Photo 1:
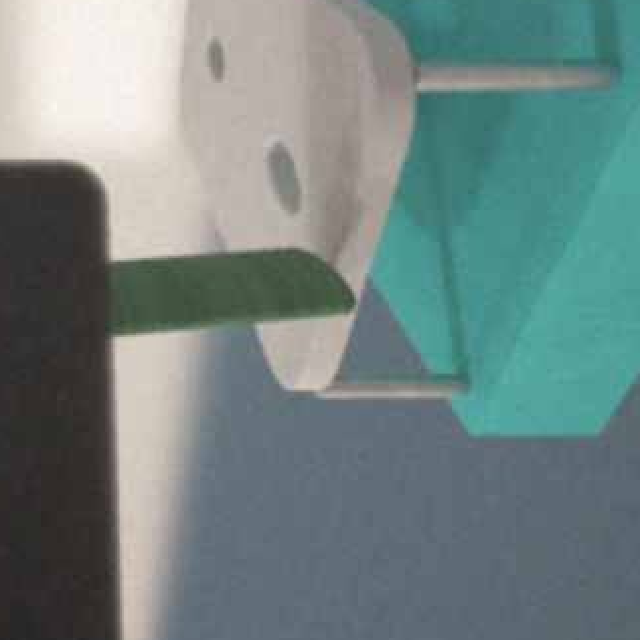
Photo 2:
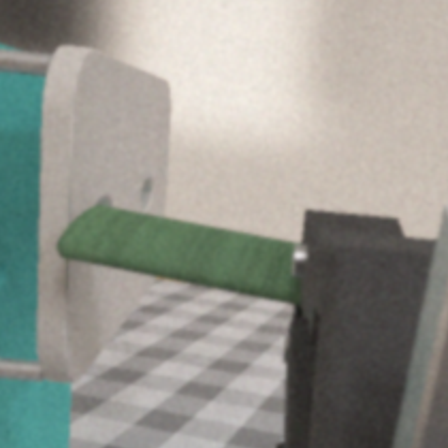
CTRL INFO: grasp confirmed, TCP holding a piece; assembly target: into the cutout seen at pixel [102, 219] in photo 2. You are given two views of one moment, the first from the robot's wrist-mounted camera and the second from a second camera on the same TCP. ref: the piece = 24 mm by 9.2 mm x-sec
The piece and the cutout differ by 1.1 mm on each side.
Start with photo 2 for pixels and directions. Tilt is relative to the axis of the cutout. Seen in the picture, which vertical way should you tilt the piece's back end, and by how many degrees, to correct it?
Up, 5°
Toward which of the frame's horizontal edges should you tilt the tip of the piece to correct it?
Toward the bottom edge
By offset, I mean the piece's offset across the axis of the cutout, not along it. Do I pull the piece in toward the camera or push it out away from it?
Push it out away from the camera, 34.7 mm.
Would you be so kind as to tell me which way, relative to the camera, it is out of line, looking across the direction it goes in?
Toward the camera
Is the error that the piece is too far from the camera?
No
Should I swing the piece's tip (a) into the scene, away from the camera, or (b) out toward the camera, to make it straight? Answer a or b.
b
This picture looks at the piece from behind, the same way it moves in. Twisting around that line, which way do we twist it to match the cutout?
Clockwise.
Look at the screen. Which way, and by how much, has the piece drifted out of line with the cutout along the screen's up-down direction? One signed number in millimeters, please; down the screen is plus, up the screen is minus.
+3.1 mm
